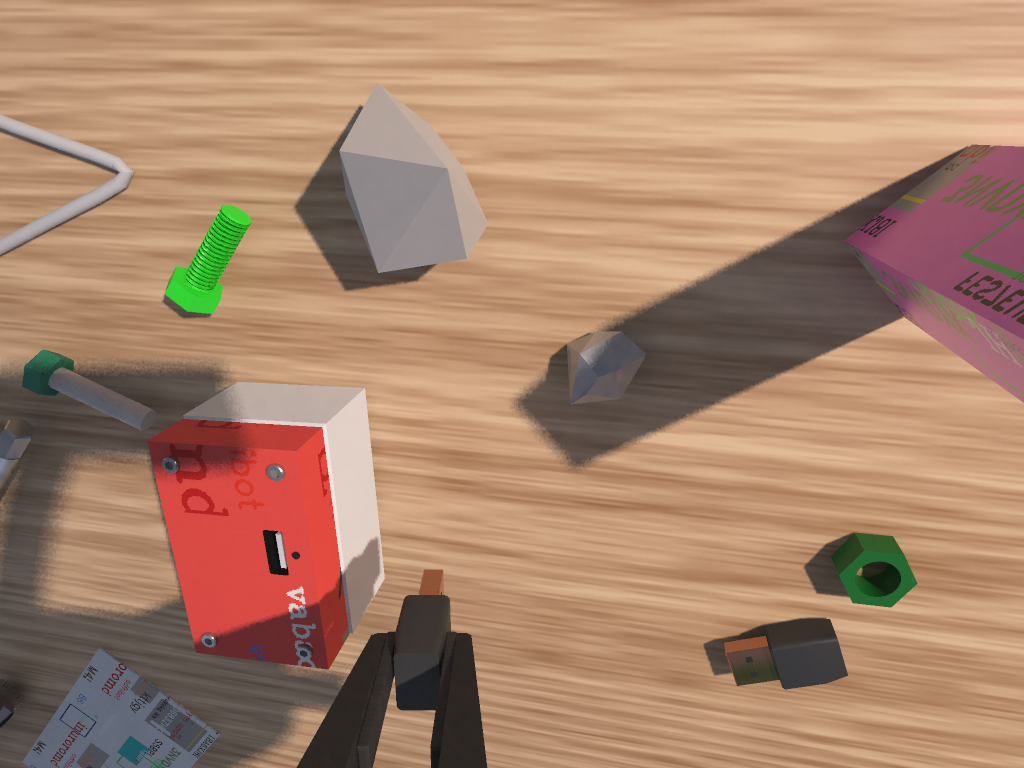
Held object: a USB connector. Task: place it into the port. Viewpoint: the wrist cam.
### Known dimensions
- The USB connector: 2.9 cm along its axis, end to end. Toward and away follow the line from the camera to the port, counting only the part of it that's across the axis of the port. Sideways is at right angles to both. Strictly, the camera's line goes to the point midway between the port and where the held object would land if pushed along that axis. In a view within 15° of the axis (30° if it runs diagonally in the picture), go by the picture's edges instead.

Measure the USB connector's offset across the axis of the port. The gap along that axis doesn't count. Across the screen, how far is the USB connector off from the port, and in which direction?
36.3 mm to the right

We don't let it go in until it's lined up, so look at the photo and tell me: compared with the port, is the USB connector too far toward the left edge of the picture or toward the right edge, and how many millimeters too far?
Toward the right edge, 36.3 mm

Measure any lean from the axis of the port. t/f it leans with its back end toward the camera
true

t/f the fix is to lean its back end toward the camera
false

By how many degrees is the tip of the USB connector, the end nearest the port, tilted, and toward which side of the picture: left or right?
7.0° to the left

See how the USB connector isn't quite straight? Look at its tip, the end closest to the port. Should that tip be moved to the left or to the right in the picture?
Right

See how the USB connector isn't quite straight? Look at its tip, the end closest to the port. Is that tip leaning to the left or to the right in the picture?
Left
